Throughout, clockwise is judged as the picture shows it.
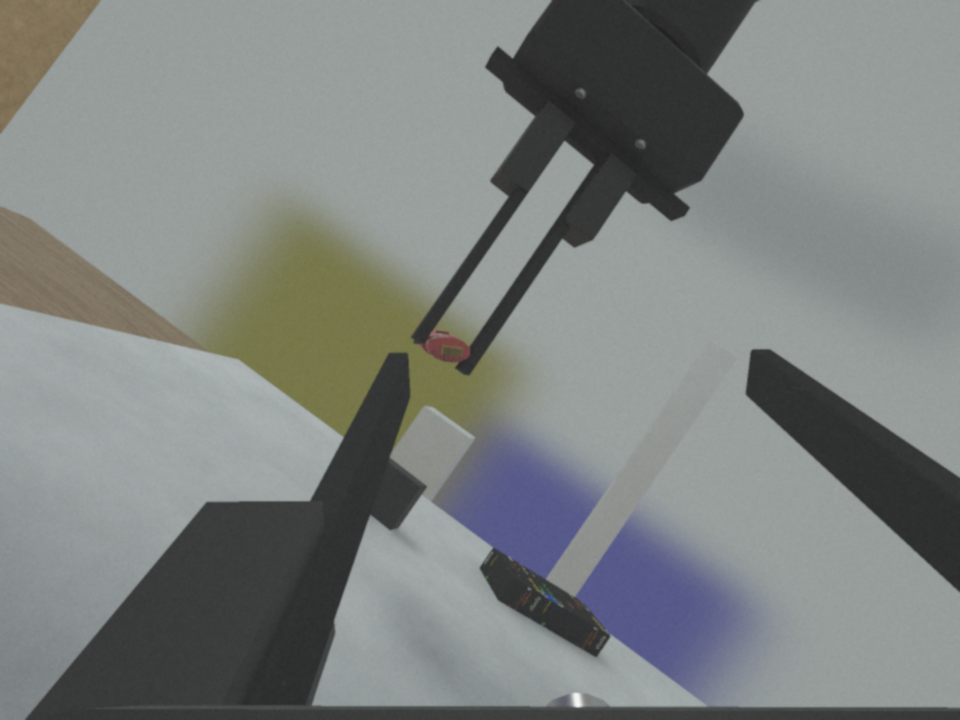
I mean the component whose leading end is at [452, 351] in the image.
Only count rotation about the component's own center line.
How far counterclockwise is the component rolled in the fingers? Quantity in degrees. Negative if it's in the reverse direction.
27
